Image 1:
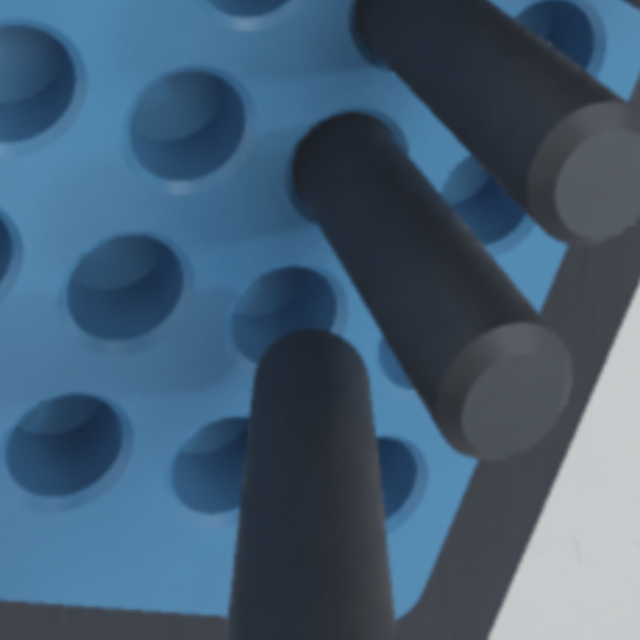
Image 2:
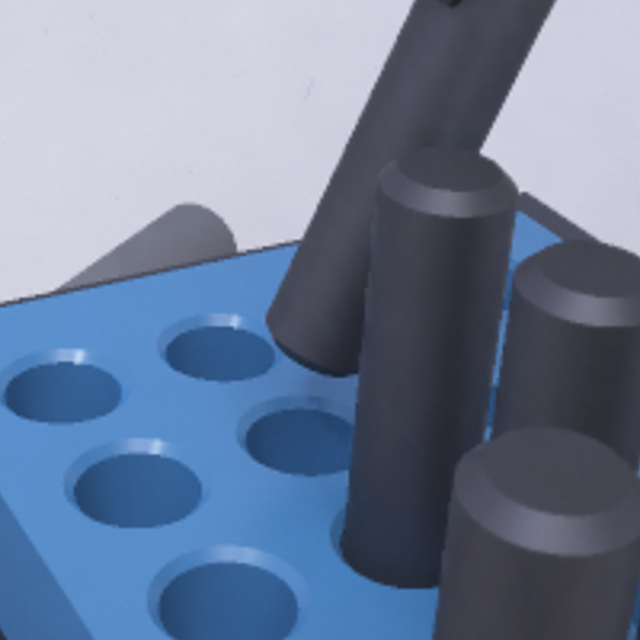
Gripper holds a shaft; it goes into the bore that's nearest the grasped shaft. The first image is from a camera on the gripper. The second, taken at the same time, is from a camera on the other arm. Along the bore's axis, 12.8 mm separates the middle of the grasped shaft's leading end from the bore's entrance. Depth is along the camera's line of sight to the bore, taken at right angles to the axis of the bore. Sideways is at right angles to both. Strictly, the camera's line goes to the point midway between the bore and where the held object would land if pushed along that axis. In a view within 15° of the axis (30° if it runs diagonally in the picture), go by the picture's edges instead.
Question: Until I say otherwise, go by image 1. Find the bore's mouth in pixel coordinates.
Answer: (287, 322)
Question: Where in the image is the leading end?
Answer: (311, 379)
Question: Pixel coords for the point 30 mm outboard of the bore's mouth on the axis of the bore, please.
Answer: (357, 472)
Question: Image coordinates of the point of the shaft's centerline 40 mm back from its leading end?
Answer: (311, 578)
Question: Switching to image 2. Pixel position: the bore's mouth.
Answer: (305, 434)
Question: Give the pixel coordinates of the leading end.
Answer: (313, 352)
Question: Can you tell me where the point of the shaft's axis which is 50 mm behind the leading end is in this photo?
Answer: (478, 12)
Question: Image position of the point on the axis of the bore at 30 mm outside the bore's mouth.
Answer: (321, 238)
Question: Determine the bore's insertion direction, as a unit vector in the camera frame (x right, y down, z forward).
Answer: [-0.08, 0.90, 0.43]
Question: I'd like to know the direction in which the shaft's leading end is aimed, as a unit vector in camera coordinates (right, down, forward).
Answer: [-0.41, 0.87, 0.28]
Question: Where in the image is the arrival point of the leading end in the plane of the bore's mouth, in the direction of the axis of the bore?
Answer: (306, 433)
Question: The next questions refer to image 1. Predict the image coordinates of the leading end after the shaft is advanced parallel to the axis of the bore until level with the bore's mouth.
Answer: (285, 322)
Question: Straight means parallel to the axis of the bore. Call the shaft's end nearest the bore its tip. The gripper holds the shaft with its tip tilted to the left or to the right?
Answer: The tip is tilted to the right.
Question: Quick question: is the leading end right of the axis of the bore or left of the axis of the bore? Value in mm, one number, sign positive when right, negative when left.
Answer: -0.3
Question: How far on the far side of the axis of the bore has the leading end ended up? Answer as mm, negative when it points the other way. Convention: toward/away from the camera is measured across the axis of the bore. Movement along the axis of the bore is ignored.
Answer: -0.1
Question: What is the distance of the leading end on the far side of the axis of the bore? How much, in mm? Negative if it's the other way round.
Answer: -0.1
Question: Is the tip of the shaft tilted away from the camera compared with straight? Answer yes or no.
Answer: yes
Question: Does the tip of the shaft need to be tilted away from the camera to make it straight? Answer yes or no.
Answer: no
